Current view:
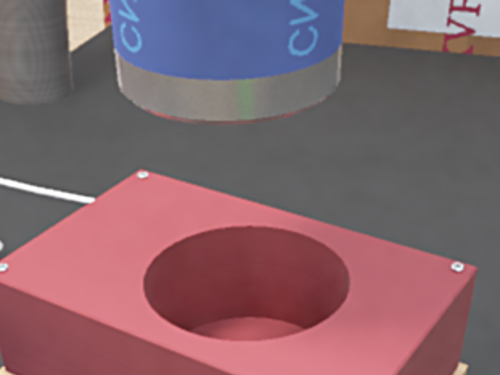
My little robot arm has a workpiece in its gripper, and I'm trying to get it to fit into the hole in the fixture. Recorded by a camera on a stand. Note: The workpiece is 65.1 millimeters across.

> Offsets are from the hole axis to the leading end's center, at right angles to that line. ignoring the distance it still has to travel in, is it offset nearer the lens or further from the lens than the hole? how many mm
further from the lens, 3.6 mm
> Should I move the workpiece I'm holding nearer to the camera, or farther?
I should move it nearer.
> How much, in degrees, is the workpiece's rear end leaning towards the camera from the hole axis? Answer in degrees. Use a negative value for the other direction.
0.0
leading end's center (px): (229, 81)
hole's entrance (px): (246, 278)
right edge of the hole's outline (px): (349, 276)
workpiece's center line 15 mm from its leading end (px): (228, 29)
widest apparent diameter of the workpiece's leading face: 206 px
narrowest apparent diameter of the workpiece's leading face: 78 px
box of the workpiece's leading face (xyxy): [126, 46, 332, 124]
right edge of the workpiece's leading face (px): (332, 79)
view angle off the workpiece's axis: 69.2 degrees
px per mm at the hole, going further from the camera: 1.6
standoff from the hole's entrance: 6.69 cm
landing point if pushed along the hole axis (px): (234, 272)
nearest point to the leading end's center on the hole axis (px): (243, 86)
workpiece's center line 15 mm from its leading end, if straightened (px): (228, 29)
